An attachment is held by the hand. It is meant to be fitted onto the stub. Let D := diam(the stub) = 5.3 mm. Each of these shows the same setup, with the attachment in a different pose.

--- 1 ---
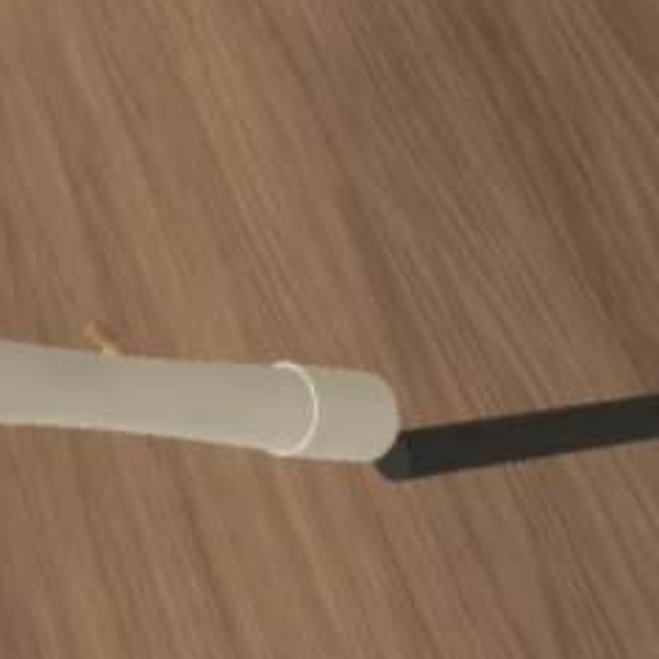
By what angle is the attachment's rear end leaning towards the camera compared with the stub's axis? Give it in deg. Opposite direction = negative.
+5
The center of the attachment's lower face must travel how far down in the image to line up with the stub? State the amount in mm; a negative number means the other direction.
+4.6
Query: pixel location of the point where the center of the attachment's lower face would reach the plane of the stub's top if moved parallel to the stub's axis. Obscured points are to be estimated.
[386, 413]

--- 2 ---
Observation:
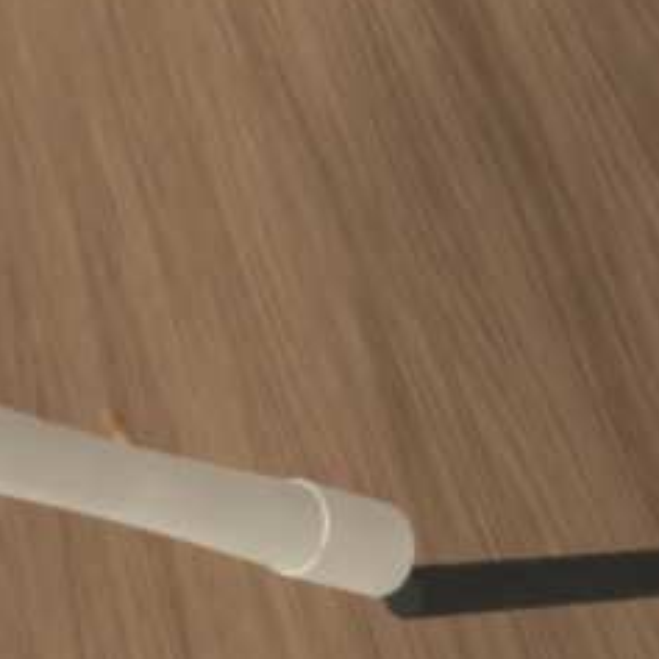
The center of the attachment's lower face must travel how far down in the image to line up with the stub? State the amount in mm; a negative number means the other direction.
+4.5
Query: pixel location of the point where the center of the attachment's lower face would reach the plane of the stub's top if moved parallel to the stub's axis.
[399, 548]

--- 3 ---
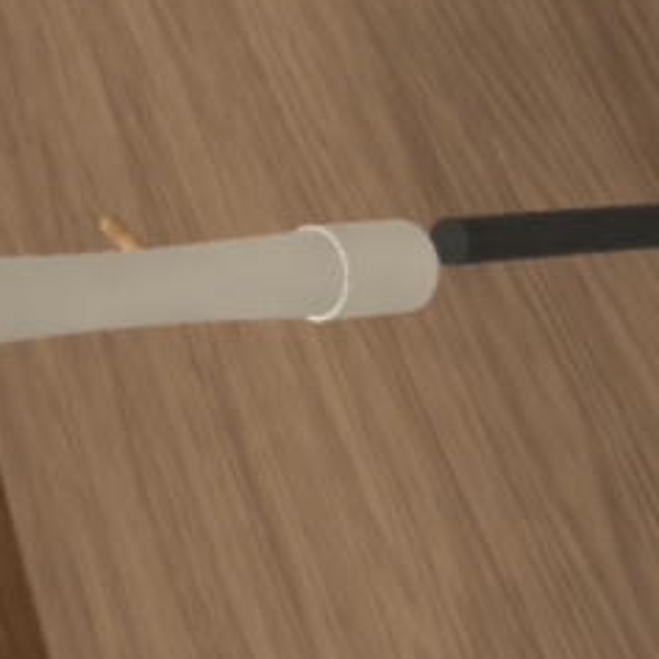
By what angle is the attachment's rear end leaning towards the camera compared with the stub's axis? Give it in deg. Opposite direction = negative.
0
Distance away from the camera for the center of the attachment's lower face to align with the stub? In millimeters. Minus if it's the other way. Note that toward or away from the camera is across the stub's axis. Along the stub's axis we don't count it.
+2.9
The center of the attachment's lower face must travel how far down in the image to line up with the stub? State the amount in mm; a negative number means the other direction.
-2.1
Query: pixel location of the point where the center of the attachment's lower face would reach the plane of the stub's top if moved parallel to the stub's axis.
[473, 259]

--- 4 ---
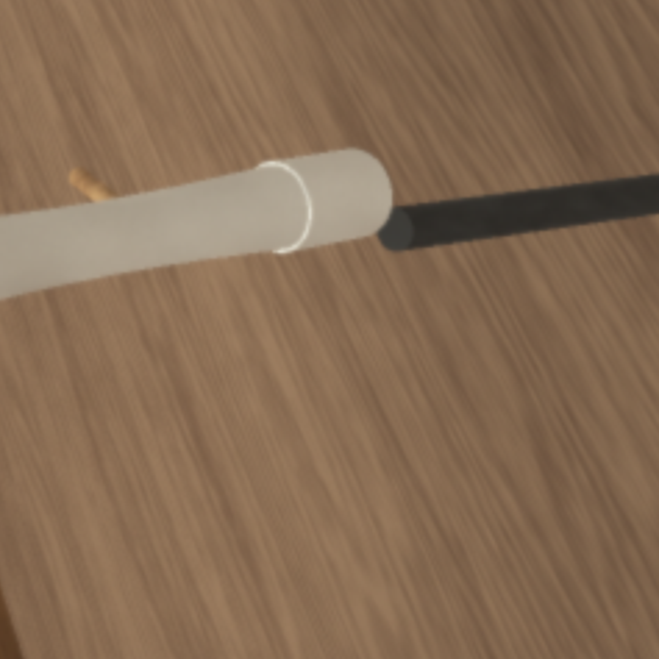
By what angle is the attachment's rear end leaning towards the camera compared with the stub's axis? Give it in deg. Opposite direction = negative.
+1
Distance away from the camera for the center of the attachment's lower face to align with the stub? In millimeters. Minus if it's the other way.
+6.6
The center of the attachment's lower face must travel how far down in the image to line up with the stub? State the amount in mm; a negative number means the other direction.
+4.6
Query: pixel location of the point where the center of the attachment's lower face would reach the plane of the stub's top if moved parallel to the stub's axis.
[435, 183]

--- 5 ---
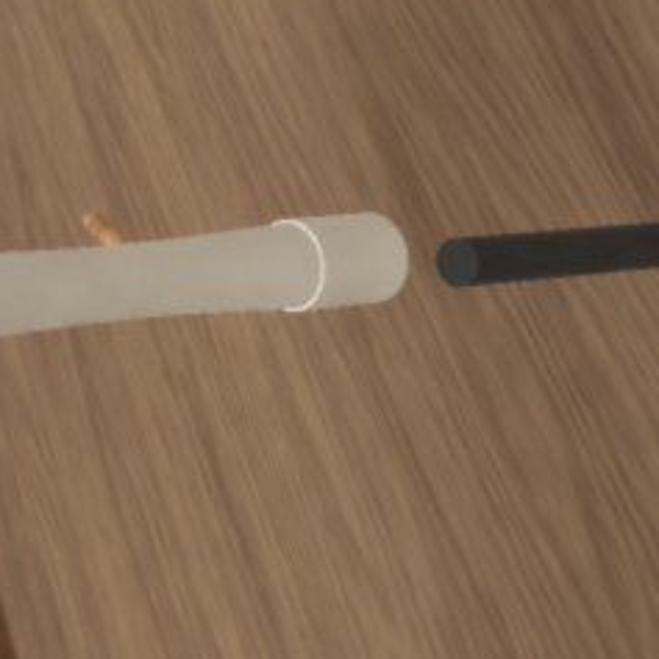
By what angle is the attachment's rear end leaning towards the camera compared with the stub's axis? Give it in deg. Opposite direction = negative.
+1
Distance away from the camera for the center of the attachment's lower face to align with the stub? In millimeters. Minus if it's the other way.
-4.0
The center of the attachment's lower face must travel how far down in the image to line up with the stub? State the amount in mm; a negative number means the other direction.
+1.3
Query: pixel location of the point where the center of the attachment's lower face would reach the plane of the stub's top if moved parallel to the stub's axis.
[423, 253]

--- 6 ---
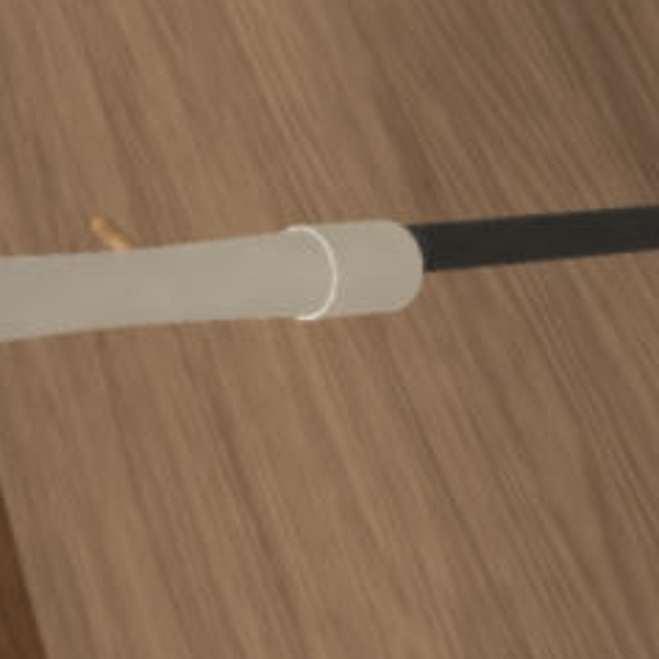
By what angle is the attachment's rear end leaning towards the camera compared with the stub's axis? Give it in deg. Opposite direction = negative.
+2
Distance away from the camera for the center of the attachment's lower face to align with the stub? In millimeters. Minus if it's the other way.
-0.2
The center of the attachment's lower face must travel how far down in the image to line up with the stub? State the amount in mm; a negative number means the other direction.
-1.5
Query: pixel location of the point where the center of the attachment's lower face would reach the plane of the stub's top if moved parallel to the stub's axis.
[410, 263]
